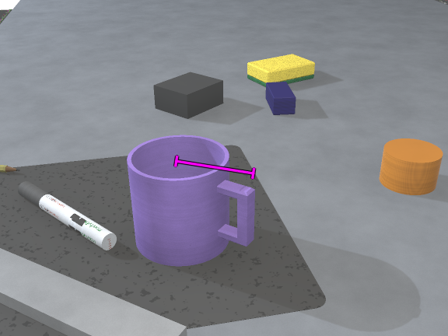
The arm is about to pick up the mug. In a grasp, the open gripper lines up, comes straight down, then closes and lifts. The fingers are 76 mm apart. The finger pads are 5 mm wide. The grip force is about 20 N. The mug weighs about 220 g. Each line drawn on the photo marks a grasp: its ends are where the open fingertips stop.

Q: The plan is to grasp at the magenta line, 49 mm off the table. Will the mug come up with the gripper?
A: No
